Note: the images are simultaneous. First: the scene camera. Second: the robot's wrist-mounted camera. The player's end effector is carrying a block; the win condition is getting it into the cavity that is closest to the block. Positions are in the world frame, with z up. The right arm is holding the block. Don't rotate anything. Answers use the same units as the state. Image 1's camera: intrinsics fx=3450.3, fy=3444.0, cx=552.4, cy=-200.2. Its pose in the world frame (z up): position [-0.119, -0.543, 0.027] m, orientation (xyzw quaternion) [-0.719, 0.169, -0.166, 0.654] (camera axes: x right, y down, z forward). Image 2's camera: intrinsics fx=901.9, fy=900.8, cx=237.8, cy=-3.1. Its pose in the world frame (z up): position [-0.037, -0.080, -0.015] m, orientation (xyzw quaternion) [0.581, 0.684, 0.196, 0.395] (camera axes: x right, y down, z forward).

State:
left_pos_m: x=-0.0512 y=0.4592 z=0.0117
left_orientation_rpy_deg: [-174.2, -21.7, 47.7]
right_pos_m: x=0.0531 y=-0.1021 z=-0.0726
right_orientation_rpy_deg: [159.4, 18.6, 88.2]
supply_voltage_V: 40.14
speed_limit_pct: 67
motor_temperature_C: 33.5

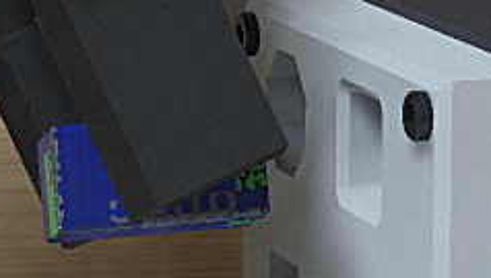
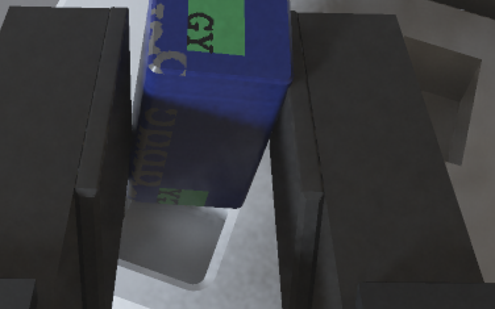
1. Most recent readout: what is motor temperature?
33.5 C
